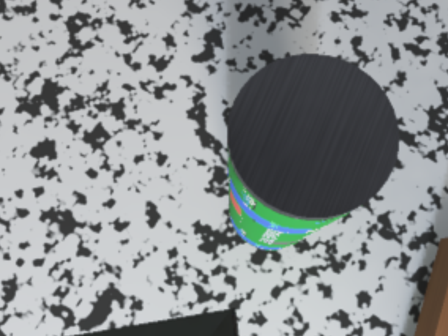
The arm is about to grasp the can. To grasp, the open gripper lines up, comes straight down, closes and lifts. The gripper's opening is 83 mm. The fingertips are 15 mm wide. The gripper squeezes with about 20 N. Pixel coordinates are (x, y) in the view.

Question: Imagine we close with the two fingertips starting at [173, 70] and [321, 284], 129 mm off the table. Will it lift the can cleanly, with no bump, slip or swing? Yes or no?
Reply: No
